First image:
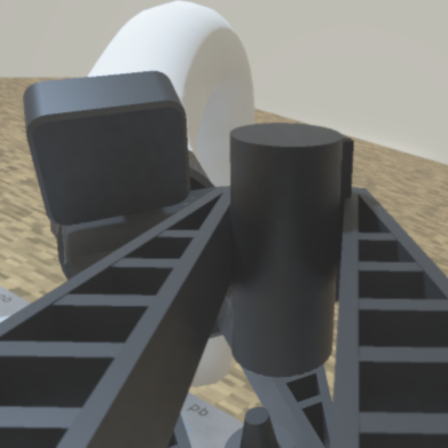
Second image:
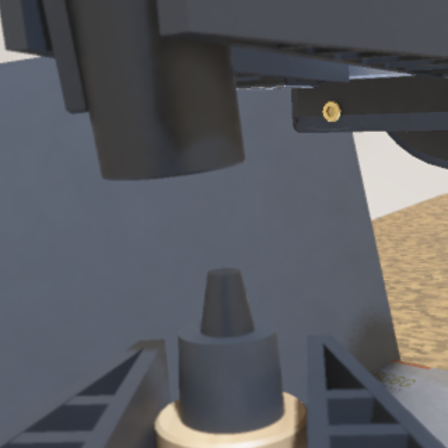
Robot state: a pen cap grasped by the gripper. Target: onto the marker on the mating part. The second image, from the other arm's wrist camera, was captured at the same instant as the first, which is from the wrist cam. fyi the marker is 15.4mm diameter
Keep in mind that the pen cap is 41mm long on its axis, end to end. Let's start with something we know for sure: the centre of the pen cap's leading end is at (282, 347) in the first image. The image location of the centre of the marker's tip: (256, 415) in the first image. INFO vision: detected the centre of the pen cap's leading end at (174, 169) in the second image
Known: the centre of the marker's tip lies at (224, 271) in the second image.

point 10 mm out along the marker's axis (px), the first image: (254, 373)
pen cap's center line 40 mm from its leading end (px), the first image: (286, 139)
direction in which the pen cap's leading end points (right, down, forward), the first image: [-0.05, 0.96, 0.27]
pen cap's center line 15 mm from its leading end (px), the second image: (154, 46)
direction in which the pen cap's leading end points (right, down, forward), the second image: [0.10, 0.93, 0.34]
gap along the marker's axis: 13.8 mm
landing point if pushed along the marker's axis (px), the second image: (182, 272)
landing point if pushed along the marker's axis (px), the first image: (284, 405)

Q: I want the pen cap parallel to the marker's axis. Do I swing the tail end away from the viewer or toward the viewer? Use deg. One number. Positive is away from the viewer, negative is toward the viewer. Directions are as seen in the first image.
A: -5

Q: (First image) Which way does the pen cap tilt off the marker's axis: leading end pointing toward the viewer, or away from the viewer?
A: toward

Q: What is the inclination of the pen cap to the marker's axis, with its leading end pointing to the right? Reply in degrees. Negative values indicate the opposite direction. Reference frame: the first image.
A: -3

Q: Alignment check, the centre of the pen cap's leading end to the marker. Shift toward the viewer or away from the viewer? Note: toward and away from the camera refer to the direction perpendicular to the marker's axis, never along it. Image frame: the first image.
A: toward

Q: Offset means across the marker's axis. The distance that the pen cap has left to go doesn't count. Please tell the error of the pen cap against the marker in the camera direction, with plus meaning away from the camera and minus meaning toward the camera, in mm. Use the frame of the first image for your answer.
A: +1.7 mm

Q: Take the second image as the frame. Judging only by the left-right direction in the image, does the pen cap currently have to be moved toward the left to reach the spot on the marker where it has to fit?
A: No

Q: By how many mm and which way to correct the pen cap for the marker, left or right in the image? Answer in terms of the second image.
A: 5.6 mm right
